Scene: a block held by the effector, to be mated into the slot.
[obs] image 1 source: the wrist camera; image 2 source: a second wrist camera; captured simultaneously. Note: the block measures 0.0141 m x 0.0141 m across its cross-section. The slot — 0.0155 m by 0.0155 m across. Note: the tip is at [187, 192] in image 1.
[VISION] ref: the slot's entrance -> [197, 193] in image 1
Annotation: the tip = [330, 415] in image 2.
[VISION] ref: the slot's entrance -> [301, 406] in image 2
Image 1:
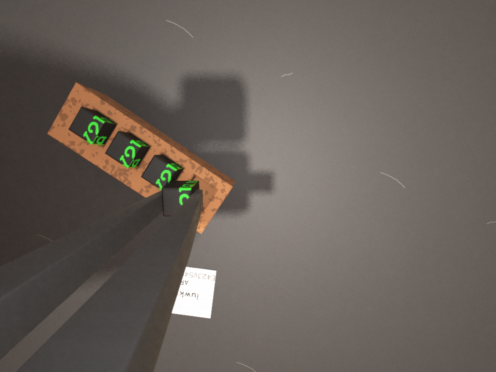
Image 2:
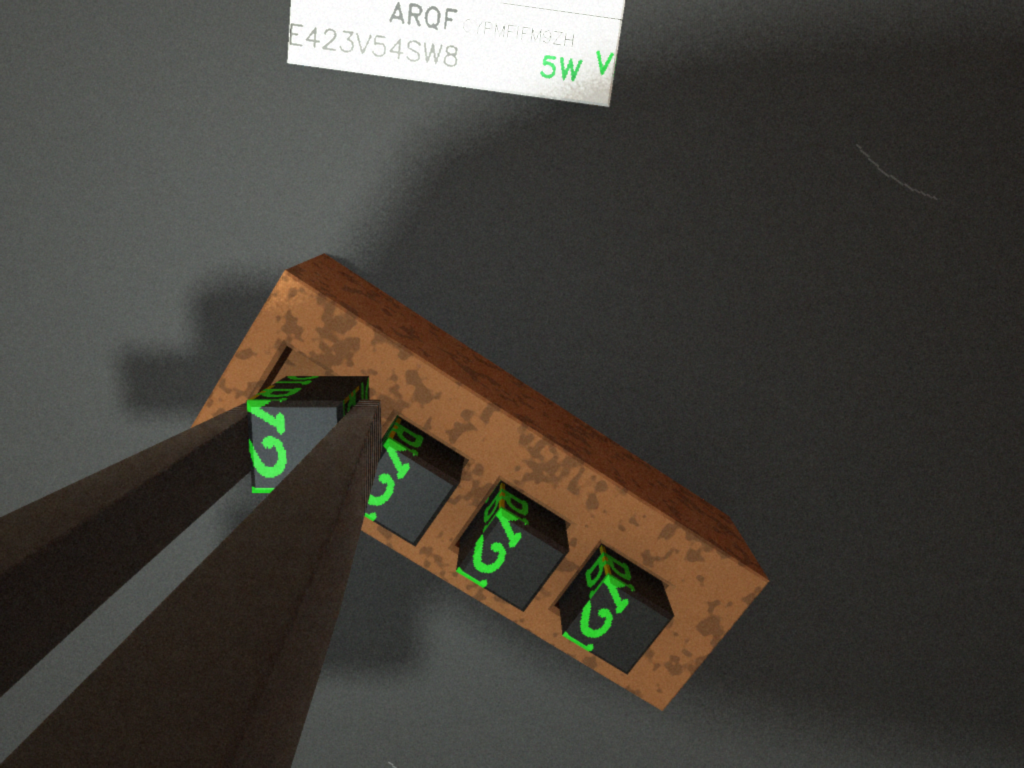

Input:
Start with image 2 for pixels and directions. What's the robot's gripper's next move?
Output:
Swing the block's tail end 3.9° down in the image, pivoting on its tip. Turn it 33.7° clockwise, as seen from its tail end. Move the block 5.5 mm left and 0.9 mm up in the image. Then push it straight in.
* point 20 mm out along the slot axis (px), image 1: [189, 199]
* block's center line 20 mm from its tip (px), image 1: [177, 201]
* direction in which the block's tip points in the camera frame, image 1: [0.01, -0.18, 0.98]
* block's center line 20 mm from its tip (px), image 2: [299, 444]
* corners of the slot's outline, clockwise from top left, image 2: [285, 346], [362, 394], [317, 464], [241, 418]
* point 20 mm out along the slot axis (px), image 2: [268, 442]
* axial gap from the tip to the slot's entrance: 2.3 mm
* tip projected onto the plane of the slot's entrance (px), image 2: [333, 411]
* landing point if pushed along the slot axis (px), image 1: [188, 192]
